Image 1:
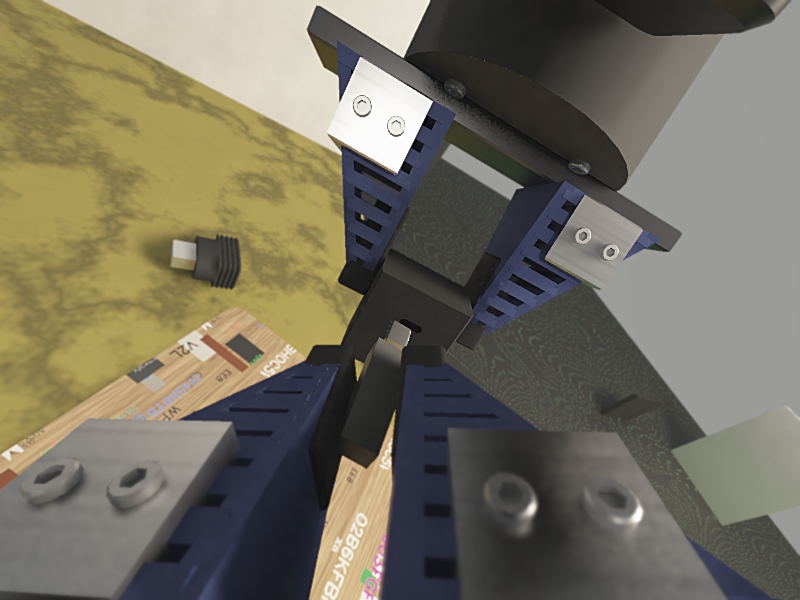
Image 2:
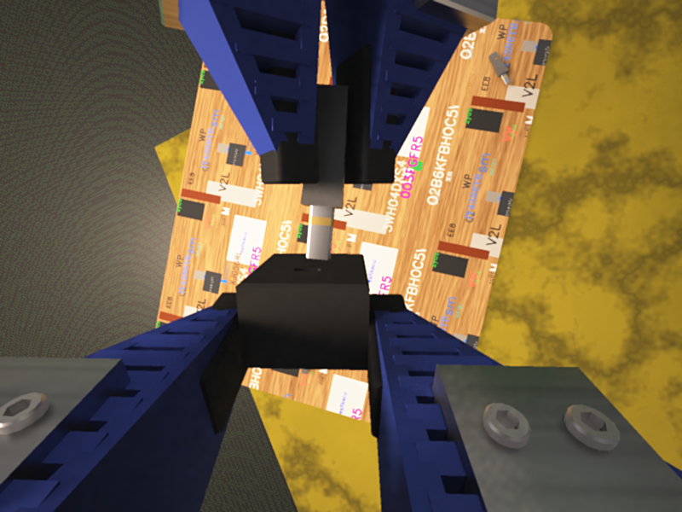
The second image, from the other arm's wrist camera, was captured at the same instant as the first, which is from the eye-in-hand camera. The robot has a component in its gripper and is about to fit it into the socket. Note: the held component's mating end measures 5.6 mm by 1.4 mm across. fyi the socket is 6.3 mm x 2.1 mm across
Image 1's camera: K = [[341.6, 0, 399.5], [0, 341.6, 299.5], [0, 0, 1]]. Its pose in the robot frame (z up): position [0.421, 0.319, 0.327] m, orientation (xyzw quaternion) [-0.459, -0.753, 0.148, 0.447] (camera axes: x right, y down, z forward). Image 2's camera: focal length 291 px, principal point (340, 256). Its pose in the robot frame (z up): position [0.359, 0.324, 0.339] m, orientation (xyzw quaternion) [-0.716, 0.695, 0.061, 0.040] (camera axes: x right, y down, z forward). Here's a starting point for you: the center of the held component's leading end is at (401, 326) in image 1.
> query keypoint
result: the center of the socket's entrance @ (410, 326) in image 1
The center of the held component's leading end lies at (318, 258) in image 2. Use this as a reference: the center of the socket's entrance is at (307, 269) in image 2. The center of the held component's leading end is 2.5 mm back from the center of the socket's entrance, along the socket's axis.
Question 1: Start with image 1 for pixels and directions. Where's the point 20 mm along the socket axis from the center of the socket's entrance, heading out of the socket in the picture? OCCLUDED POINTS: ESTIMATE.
(406, 374)

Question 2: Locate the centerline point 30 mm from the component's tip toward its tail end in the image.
(365, 421)

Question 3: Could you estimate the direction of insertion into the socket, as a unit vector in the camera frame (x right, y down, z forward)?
[0.07, -0.42, 0.90]

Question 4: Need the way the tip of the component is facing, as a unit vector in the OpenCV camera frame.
[0.21, -0.49, 0.85]

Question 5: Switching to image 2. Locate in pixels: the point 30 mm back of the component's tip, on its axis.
(330, 120)

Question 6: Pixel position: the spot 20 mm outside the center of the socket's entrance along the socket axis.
(304, 178)

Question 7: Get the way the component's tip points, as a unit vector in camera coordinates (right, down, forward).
[-0.09, 0.99, 0.09]

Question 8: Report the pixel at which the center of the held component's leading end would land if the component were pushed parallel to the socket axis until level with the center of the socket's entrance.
(318, 269)

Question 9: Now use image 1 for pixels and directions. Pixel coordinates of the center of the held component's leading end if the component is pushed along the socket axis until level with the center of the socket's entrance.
(402, 321)

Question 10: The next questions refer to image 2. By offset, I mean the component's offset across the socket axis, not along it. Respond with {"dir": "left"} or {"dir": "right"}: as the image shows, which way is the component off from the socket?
{"dir": "right"}

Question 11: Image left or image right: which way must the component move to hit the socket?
Image left

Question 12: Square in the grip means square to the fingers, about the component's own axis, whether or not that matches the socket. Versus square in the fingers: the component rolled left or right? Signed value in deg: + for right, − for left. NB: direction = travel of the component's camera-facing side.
-31

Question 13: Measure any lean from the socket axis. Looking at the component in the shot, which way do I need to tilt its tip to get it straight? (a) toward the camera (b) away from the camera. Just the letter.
b

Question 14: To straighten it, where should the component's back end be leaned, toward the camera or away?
It should be leaned toward the camera.

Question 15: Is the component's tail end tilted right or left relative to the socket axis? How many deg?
Right, 6°

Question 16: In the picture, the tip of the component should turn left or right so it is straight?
right

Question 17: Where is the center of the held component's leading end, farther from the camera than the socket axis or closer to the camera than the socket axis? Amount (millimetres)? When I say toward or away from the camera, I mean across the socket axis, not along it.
Closer, 0.3 mm
